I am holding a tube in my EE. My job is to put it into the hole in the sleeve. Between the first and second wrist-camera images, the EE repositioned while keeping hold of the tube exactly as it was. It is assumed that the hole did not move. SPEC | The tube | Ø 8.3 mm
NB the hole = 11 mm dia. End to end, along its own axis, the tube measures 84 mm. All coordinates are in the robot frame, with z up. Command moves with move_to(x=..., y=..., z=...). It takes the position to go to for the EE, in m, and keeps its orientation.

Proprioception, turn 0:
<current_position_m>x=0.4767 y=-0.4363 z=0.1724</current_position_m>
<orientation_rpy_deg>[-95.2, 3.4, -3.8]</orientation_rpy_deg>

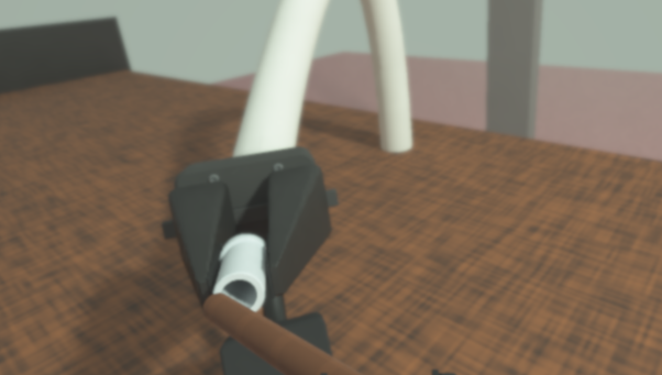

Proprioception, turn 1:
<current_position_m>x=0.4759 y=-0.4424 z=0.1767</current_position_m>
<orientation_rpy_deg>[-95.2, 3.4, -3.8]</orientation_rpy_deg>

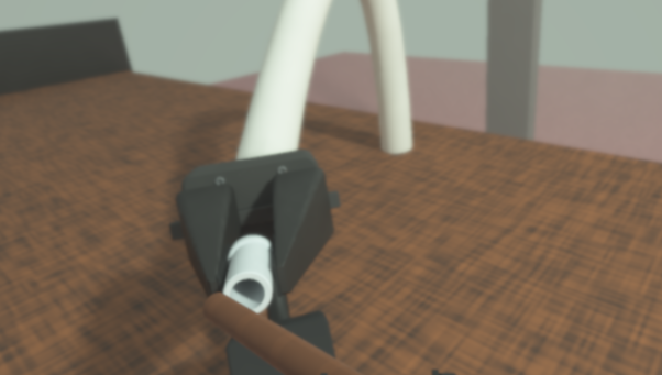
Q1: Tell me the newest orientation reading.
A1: [-95.2, 3.4, -3.8]
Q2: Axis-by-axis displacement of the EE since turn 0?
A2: x=-0.0008 y=-0.0061 z=0.0043
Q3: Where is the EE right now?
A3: x=0.4759 y=-0.4424 z=0.1767
